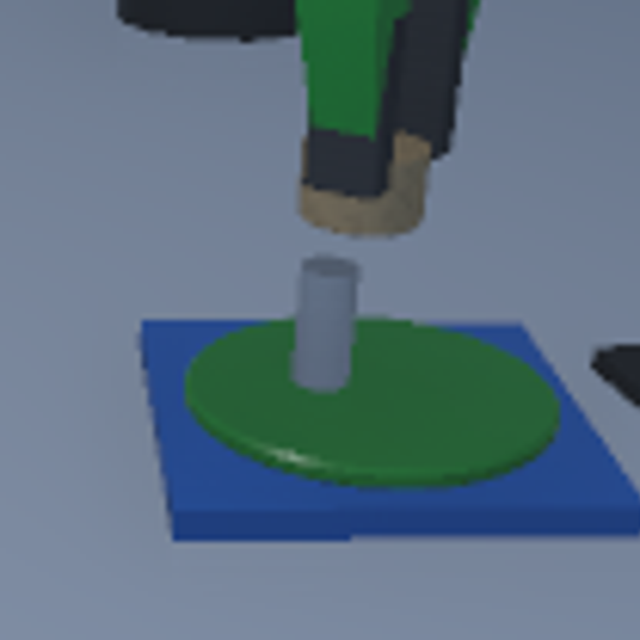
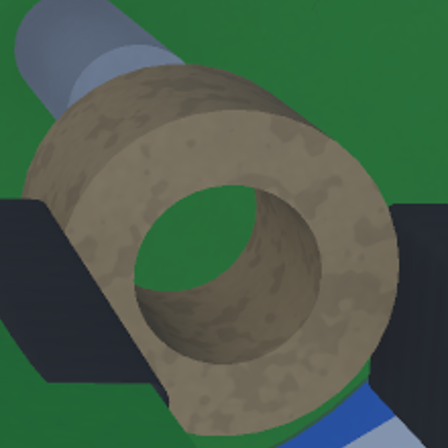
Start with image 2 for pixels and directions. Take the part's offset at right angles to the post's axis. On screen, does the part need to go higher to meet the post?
Yes
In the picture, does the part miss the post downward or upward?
It misses downward in the picture.
